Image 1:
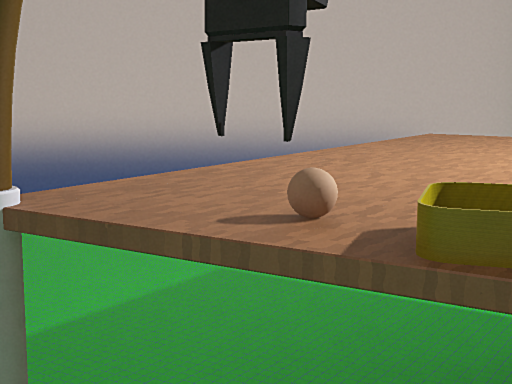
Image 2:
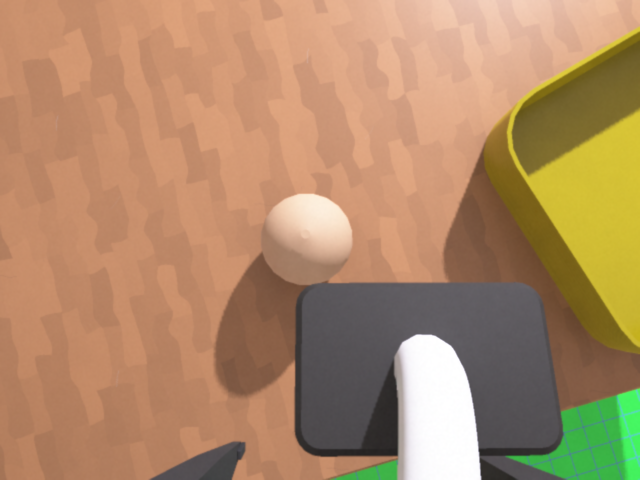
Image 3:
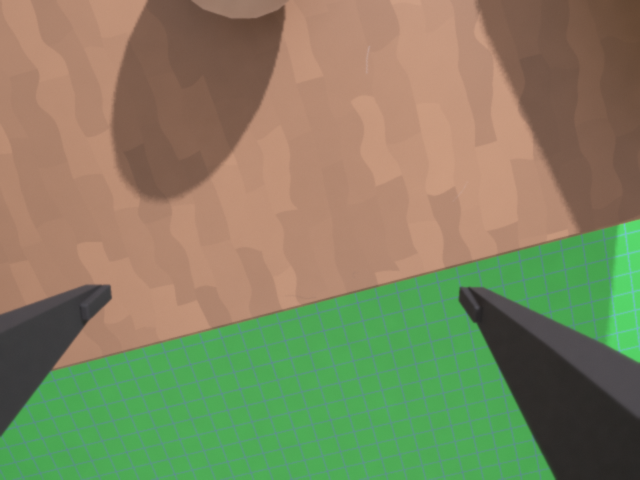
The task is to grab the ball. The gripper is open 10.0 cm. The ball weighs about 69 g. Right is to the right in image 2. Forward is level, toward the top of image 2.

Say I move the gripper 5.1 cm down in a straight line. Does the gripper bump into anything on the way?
No
